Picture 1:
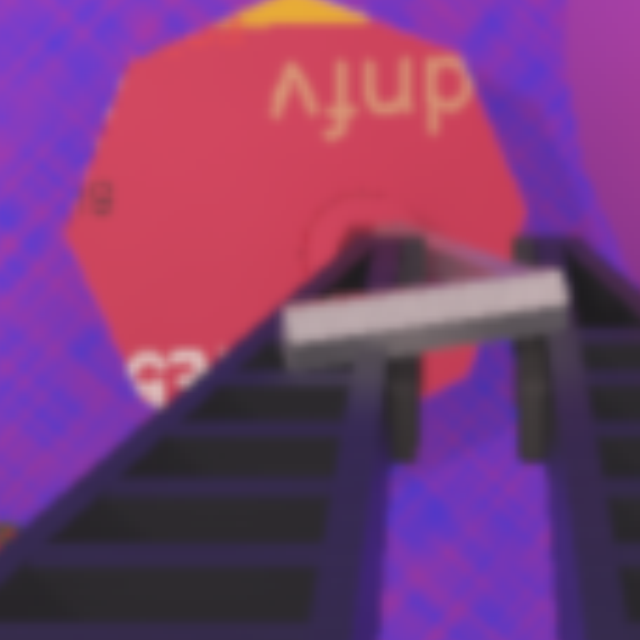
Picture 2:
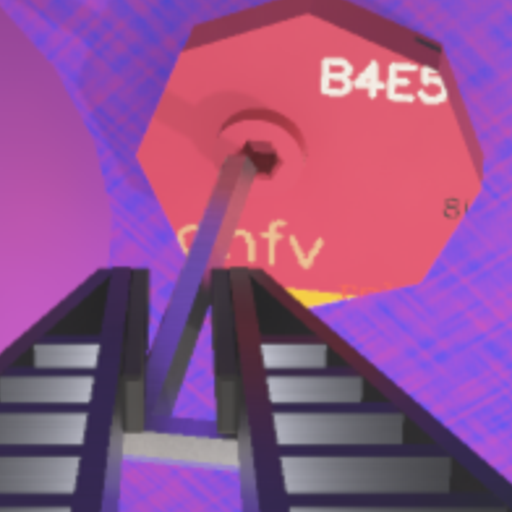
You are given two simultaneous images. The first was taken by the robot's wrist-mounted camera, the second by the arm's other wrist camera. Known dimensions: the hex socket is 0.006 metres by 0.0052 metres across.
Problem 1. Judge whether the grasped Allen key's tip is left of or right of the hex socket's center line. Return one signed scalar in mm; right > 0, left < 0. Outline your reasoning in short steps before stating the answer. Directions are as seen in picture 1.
Tip at (390, 244), hex socket at (366, 255)
Gap along the axis ≈ 0.7 mm
Pushed straight in, it lands at (389, 243)
Its miss has a component of 22.8 px right
Scale that way ≈ 9.63 px/mm
Offset = 22.8 / 9.63 = 2.4 mm
Final answer: 2.4

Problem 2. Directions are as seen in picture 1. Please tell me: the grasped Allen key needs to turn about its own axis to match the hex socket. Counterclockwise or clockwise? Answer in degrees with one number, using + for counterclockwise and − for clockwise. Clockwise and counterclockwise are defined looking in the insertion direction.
-4

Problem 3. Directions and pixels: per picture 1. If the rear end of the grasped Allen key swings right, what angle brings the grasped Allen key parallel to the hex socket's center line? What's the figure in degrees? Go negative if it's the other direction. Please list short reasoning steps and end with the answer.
Tip at (390, 244)
50 mm back along its center line: (519, 301)
If it were straight, that would be at (507, 320)
The difference has a component of 12.0 px right
At about 12.88 px/mm, that's 12.0 / 12.88 = 0.9 mm
Its rear end leans asin(0.9 / 50) = 1° that way, so its tip points left
Final answer: -1

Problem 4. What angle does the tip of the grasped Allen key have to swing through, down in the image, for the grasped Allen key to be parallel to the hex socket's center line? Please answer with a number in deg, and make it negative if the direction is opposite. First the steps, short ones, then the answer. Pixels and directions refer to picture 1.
Tip at (390, 244)
50 mm back along its center line: (519, 301)
If it were straight, that would be at (507, 320)
The difference has a component of 18.8 px up in the image
At about 13.31 px/mm, that's 18.8 / 13.31 = 1.4 mm
Its rear end leans asin(1.4 / 50) = 2° that way, so its tip points down in the image
Final answer: -2
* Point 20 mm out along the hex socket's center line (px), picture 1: (402, 281)
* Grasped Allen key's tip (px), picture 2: (239, 167)
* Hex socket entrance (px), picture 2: (257, 159)
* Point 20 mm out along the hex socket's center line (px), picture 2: (229, 244)
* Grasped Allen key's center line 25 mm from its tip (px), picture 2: (197, 281)
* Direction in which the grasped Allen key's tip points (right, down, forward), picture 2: [0.24, -0.55, 0.80]
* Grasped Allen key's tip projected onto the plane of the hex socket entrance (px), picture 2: (240, 164)
